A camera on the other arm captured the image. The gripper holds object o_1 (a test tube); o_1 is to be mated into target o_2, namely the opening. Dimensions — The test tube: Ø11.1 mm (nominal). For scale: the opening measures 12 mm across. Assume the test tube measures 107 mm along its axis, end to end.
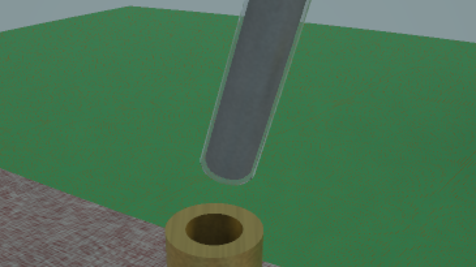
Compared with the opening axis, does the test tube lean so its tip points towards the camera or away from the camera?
away
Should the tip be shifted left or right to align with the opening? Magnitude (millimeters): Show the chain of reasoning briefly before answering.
Tip at (226,169), opening at (214,228)
Gap along the axis ≈ 14.4 mm
Pushed straight in, it lands at (226,230)
Its miss has a component of 12.1 px right
Scale that way ≈ 4.84 px/mm
Offset = 12.1 / 4.84 = 2.5 mm
Answer: left, 2.5 mm
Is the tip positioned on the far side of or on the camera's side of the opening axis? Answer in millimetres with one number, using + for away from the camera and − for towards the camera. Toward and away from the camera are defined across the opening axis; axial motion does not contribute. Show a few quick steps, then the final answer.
Tip at (226,169), opening at (214,228)
Gap along the axis ≈ 14.4 mm
Pushed straight in, it lands at (226,230)
Its miss has a component of 1.3 px towards the camera
Scale that way ≈ 2.68 px/mm
Offset = 1.3 / 2.68 = 0.5 mm
Answer: -0.5
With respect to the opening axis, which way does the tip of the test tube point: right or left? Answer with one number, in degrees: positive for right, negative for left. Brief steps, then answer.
Tip at (226,169)
30 mm back along its center line: (267,34)
If it were straight, that would be at (227,22)
The difference has a component of 39.7 px right
At about 5.64 px/mm, that's 39.7 / 5.64 = 7.0 mm
Its rear end leans asin(7.0 / 30) = 13° that way, so its tip points left
Answer: -13
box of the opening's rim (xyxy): [185, 213, 242, 245]
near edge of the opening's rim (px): (214,245)
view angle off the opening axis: 56 deg
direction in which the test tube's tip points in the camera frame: [-0.23, 0.83, 0.51]
